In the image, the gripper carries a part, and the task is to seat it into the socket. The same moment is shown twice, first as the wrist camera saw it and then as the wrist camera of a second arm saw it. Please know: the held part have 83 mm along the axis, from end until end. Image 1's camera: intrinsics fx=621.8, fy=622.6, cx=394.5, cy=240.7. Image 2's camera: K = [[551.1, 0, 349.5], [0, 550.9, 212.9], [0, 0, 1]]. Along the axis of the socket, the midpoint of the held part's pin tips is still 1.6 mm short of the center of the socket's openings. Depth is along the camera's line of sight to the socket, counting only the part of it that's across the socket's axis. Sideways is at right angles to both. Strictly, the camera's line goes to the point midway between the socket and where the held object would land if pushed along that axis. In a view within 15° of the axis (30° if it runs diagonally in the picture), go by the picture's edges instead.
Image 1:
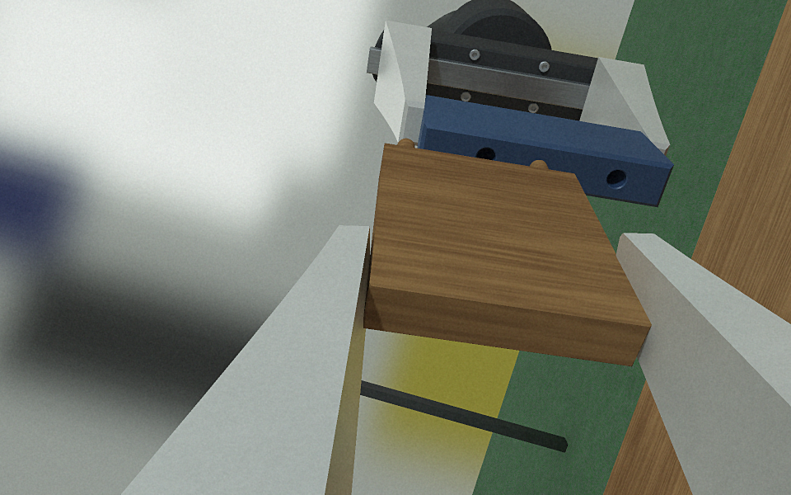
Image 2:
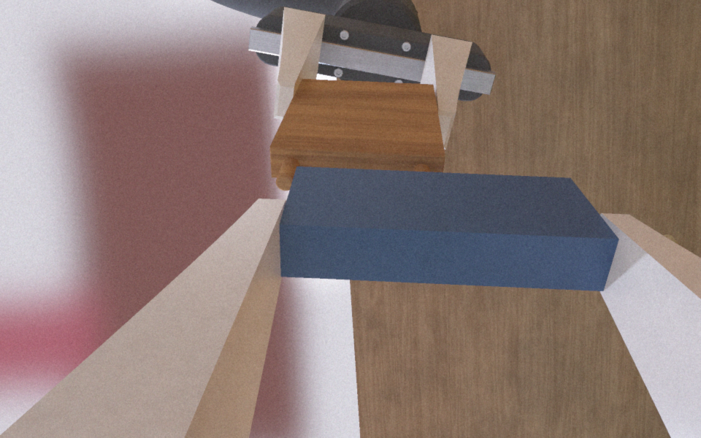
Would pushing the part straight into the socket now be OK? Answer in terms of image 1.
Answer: No. Tilt the part's back end 4.7° nearer to the camera, pivoting on its leading end. Shift the part 21.9 mm to the right and 13.0 mm further from the camera. Then push it straight in.
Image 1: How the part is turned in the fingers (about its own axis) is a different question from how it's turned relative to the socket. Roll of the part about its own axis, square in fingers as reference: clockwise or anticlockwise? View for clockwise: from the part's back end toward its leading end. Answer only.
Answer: Clockwise
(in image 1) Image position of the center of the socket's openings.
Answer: [551, 168]
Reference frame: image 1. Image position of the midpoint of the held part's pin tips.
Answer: [472, 156]
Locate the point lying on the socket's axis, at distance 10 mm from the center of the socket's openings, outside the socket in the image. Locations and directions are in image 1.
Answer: [557, 180]
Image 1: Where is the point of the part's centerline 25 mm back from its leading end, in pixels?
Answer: [479, 193]
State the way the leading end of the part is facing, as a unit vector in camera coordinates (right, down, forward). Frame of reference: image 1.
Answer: [0.03, -0.52, 0.85]
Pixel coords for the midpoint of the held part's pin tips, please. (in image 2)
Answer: [353, 187]
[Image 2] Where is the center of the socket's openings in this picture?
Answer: [438, 193]
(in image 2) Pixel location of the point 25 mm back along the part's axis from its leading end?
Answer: [358, 152]
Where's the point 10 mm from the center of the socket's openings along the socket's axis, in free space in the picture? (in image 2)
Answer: [434, 179]
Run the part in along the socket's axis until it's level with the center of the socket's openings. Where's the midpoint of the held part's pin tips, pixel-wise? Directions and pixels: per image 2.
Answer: [353, 189]
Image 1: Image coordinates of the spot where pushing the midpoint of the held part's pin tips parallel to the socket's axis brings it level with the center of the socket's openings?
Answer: [472, 154]
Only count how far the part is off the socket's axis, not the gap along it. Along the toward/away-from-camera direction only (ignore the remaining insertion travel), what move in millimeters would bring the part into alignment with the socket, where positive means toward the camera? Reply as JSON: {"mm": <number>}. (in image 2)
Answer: {"mm": -4.0}
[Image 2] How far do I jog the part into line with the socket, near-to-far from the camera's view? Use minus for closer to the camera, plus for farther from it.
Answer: +4.0 mm
